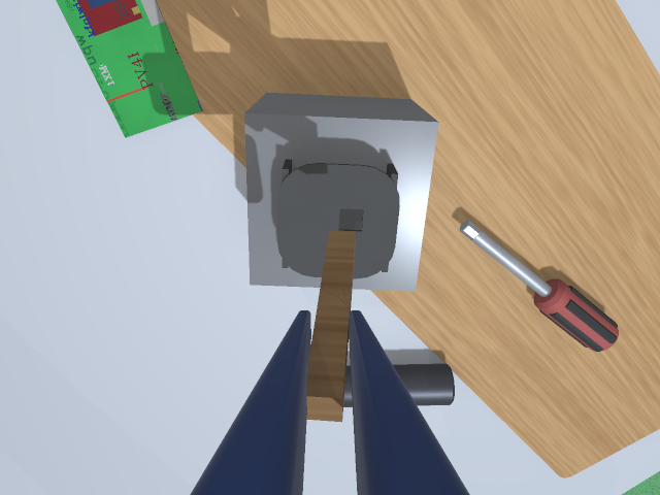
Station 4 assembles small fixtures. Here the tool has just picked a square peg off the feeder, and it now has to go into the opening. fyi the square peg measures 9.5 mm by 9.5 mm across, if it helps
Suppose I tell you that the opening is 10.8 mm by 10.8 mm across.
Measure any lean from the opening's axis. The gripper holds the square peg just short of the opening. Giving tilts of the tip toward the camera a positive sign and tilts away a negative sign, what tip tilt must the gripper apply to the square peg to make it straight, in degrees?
-11°
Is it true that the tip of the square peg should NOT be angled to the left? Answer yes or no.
no
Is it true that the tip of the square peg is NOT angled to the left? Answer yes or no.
yes
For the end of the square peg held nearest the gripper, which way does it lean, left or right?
left
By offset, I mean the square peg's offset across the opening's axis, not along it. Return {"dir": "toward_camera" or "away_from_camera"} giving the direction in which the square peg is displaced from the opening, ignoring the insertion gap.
{"dir": "toward_camera"}
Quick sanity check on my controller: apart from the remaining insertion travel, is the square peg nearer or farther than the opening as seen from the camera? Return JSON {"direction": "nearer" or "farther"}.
{"direction": "nearer"}
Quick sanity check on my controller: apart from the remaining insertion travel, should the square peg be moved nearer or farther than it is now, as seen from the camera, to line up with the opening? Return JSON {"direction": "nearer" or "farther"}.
{"direction": "farther"}
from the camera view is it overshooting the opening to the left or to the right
to the left
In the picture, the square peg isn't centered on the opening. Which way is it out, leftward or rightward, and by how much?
Leftward, 4 mm
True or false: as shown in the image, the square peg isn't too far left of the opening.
False
